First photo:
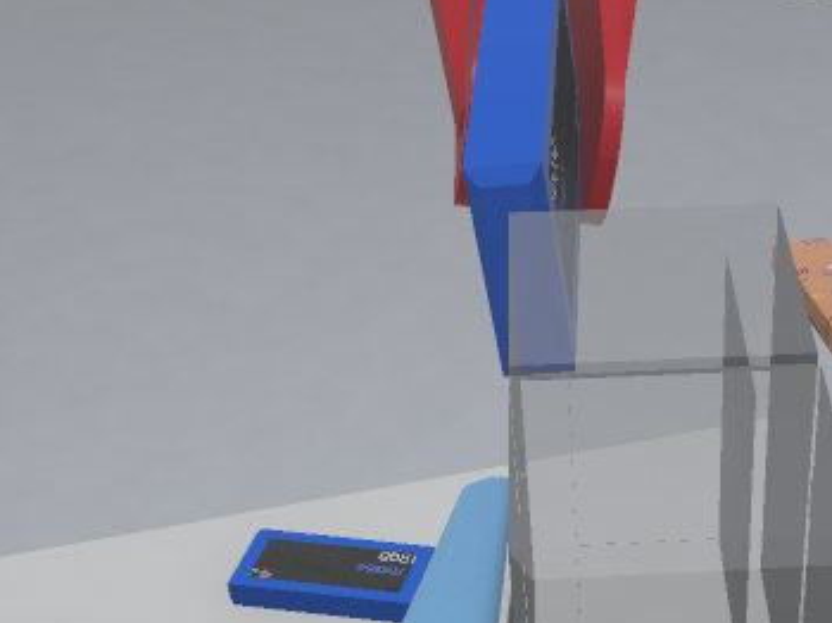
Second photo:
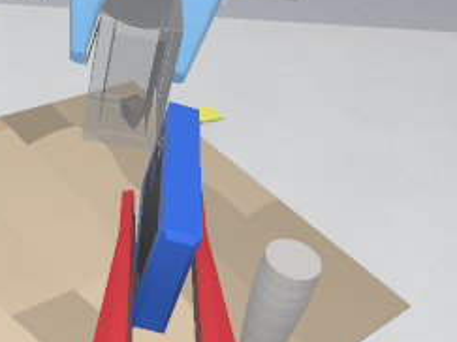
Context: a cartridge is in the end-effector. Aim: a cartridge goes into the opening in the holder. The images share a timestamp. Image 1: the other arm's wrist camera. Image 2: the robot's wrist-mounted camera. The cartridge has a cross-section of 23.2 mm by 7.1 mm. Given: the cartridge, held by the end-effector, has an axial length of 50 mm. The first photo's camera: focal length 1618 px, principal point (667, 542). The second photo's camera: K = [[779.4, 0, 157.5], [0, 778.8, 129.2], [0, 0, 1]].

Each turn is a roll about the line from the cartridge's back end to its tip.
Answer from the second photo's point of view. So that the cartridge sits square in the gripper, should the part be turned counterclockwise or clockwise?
counterclockwise
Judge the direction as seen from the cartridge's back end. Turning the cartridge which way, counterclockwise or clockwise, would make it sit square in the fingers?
counterclockwise
